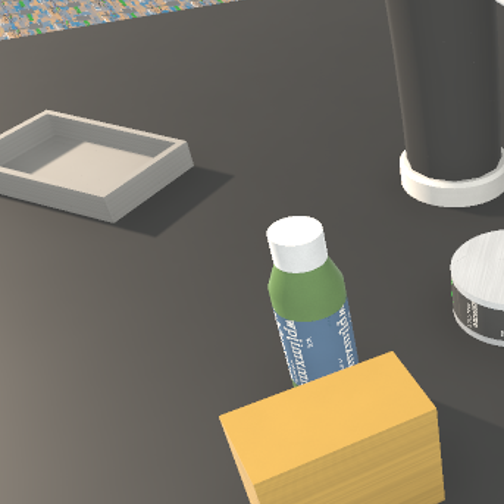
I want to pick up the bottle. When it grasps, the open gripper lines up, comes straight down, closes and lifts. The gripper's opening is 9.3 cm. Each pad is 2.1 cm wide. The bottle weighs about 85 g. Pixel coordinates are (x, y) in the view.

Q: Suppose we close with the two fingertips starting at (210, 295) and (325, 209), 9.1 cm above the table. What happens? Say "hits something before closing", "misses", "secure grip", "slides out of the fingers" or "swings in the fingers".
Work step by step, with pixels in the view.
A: Way in: clear.
The fingers overlap it by 2.0 cm from their tips.
They meet a corner or a slope.
That's too steep for friction to hold.
Answer: slides out of the fingers
